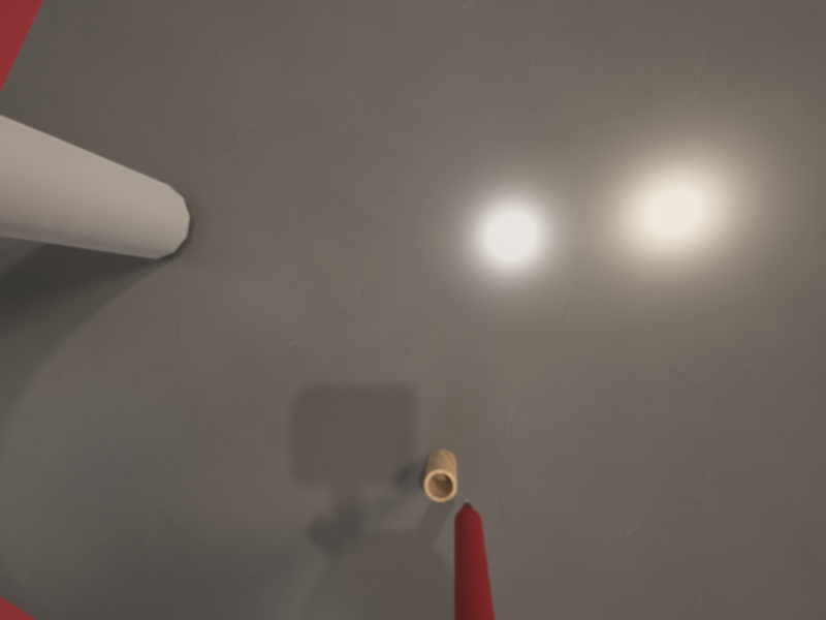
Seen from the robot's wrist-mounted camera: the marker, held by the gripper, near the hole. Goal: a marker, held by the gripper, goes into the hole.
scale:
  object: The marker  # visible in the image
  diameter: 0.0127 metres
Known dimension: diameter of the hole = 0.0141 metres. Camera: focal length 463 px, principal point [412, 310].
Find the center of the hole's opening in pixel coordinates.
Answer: [440, 485]

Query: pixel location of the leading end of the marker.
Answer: [466, 500]

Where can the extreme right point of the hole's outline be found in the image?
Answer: [453, 486]

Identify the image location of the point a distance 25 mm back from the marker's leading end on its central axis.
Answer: [468, 523]

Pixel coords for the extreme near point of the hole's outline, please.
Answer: [440, 473]

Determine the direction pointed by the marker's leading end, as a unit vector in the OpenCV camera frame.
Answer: [0.09, -0.01, 1.00]

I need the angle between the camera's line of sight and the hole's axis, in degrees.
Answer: 21

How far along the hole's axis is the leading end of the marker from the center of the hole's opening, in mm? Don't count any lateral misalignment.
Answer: 20.8 mm

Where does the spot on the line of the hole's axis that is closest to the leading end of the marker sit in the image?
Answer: [439, 501]

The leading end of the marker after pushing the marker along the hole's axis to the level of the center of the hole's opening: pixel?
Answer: [465, 485]

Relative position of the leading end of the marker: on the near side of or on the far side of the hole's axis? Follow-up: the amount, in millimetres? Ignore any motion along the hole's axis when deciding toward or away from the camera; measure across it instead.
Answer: 0.8 mm to the near side
